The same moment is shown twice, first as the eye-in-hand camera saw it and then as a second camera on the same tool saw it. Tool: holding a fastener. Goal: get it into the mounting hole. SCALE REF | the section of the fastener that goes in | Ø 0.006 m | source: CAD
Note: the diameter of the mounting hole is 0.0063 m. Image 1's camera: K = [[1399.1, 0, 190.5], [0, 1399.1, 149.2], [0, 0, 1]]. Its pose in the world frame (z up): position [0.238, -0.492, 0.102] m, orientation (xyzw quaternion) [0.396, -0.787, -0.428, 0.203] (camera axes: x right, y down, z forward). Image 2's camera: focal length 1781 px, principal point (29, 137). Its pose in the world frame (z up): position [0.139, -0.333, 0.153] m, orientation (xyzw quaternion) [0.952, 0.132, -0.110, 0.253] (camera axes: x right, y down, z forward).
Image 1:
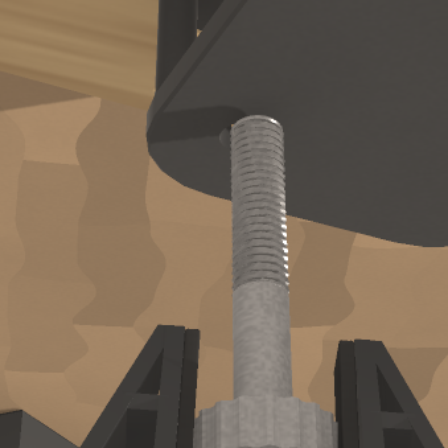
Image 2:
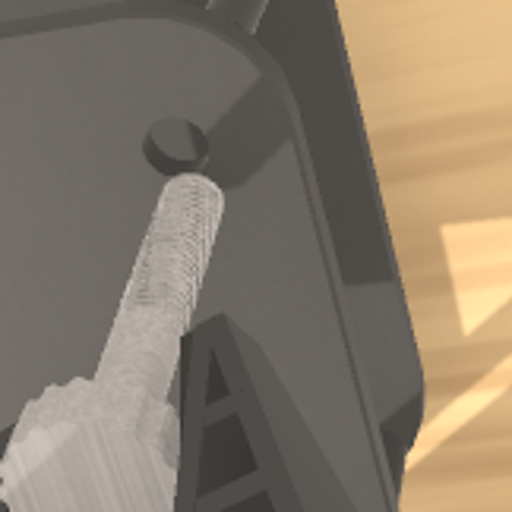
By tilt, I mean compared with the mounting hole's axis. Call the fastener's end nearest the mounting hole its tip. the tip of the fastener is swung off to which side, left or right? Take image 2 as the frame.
left
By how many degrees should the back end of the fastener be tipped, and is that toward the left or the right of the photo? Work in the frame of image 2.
2°, toward the left.
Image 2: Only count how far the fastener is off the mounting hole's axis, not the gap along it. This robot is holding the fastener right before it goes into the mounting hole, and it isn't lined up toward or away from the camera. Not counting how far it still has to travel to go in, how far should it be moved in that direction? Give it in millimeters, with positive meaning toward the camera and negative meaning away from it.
+3.2 mm
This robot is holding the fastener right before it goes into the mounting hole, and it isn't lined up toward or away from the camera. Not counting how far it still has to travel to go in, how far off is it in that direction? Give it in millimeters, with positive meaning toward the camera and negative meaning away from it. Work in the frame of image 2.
-3.2 mm
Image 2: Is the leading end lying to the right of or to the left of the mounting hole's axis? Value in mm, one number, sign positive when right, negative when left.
3.3
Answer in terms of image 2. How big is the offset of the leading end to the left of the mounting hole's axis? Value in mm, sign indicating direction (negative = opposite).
-3.3
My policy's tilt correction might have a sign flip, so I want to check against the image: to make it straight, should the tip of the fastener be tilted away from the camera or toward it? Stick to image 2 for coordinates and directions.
The tip should be tilted away from the camera.
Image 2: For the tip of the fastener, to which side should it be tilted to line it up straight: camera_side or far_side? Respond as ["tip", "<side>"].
["tip", "far_side"]
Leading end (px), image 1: (256, 129)
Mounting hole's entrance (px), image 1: (246, 137)
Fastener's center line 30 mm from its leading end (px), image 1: (262, 369)
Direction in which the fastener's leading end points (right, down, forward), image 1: [0.01, -0.80, 0.60]
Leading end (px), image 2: (192, 199)
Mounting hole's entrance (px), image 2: (175, 147)
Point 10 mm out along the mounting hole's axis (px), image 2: (151, 200)
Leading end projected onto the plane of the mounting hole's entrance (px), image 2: (197, 189)
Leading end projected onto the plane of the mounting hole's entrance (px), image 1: (256, 115)
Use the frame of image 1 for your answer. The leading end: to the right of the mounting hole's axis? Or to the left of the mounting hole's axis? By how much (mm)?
Right, 1.2 mm
